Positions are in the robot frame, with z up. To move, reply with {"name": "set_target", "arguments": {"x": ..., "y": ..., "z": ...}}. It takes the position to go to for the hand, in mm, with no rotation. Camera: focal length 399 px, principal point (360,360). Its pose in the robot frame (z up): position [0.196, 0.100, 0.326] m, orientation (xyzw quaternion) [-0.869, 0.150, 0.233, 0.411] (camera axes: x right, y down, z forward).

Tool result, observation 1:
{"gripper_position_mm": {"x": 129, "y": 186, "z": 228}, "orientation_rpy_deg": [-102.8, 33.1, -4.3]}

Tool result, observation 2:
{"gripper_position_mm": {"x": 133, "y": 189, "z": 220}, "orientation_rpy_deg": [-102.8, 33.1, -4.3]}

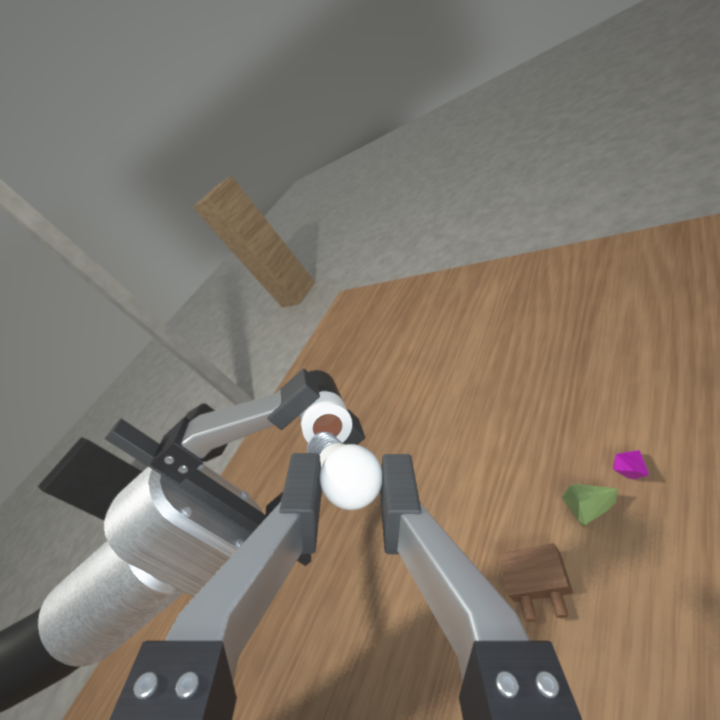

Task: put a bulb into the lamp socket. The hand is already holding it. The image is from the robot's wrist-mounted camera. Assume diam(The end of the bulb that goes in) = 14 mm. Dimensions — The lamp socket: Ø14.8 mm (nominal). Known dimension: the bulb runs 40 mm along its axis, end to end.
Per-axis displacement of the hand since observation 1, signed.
{"x": 4, "y": 3, "z": -8}

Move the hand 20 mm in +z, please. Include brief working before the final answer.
Now at {"x": 133, "y": 189, "z": 220}
Move by {"x": 0, "y": 0, "z": 20}
x: 133 + 0 = 133
y: 189 + 0 = 189
z: 220 + 20 = 240
So: {"name": "set_target", "arguments": {"x": 133, "y": 189, "z": 240}}

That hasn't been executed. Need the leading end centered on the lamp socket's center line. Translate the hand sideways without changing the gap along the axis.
{"name": "set_target", "arguments": {"x": 135, "y": 188, "z": 212}}

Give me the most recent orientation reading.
[-102.8, 33.1, -4.3]
